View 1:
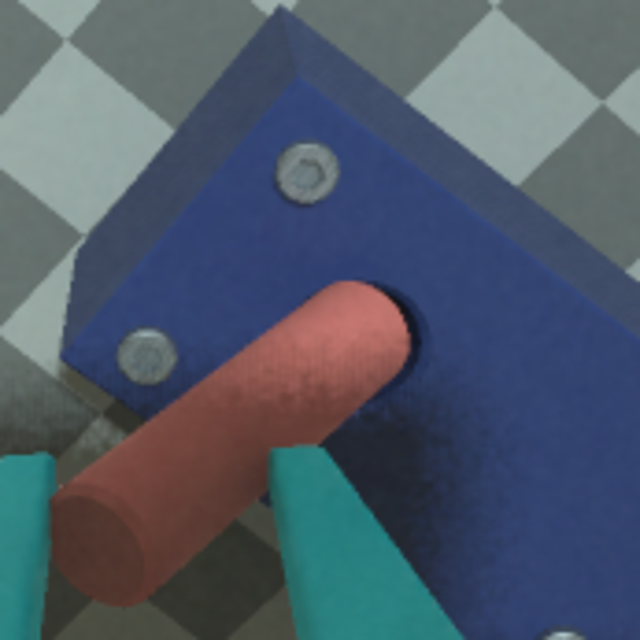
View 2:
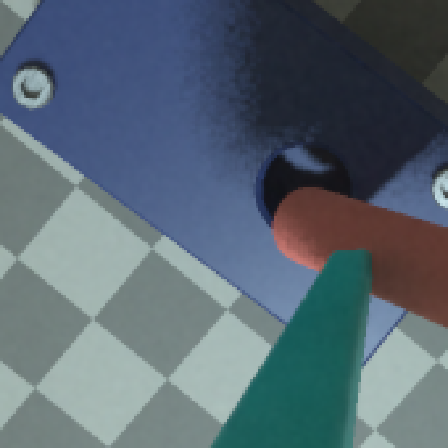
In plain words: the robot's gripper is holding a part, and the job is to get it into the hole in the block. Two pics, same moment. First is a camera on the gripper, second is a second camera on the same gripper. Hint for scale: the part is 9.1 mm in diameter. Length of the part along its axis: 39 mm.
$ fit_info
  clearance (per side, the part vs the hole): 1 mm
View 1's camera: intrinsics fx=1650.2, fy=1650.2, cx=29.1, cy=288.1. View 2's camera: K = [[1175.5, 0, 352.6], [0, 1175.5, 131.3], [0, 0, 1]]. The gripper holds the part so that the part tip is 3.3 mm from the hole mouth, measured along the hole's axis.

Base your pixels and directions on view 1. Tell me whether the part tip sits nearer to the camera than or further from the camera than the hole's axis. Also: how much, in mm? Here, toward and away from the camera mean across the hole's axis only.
3.1 mm nearer

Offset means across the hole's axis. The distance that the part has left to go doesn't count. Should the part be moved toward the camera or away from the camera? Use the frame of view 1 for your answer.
away from the camera

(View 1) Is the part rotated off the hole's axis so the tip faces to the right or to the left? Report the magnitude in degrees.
31 deg right
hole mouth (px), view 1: [355, 348]
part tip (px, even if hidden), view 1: [360, 330]
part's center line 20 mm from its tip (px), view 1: [238, 431]
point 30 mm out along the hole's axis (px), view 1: [398, 532]
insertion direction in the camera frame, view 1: [0.09, -0.38, 0.92]
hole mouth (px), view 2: [306, 191]
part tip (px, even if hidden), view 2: [305, 223]
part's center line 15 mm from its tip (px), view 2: [367, 247]
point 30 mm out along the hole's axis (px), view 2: [281, 256]
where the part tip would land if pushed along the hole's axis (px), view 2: [307, 217]
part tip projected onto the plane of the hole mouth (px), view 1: [356, 314]
